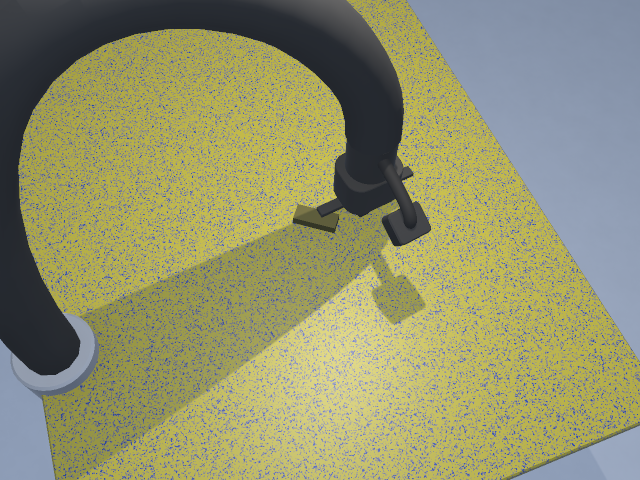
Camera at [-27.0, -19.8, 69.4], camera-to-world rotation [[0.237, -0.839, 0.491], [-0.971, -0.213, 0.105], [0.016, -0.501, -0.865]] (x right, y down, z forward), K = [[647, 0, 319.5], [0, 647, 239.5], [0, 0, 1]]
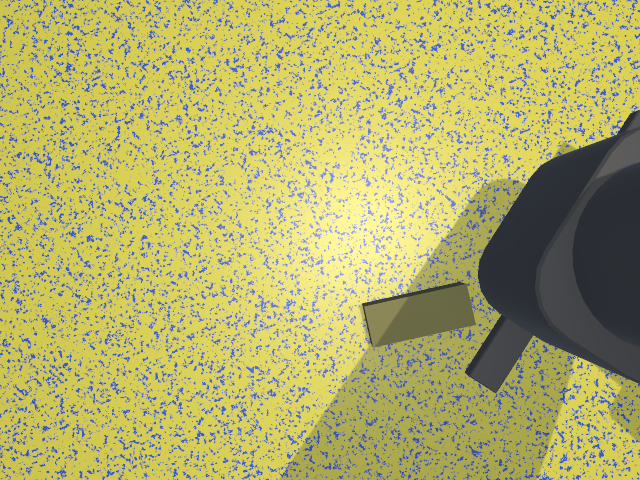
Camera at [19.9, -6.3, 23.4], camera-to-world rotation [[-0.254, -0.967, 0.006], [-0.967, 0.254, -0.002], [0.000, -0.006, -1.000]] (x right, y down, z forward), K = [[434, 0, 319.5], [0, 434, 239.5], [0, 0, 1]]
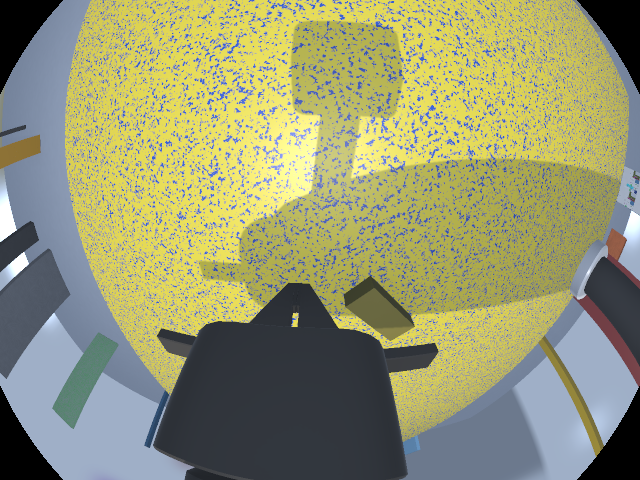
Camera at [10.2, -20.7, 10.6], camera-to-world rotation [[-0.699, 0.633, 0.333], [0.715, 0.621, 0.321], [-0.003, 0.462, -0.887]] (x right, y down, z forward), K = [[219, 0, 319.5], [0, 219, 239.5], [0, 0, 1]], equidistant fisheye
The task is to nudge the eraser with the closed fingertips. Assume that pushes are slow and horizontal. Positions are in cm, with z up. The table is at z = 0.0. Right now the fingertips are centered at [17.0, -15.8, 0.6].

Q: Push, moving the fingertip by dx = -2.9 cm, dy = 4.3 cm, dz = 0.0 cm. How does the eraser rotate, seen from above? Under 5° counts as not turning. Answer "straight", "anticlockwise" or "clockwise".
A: clockwise

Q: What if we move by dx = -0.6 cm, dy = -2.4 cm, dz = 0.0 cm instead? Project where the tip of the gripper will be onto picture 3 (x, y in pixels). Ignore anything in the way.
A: [273, 256]
